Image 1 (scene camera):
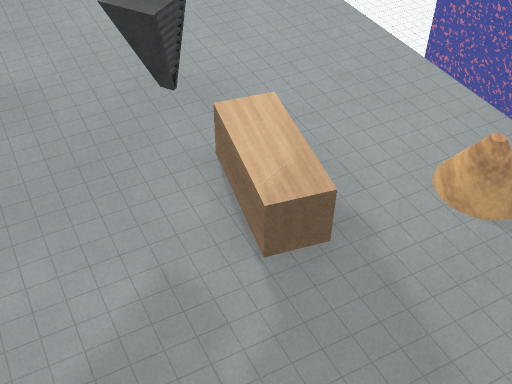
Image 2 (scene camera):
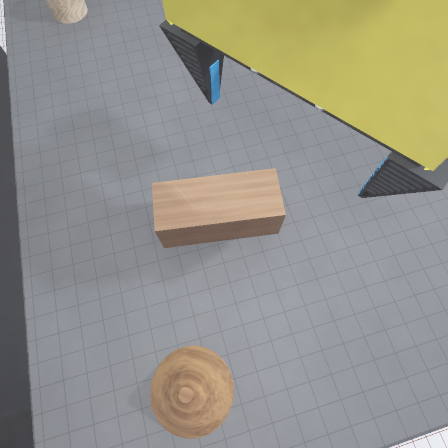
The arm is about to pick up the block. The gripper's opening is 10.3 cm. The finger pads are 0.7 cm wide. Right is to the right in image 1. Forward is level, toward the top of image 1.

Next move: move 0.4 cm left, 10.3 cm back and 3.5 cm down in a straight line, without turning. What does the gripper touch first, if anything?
Nothing
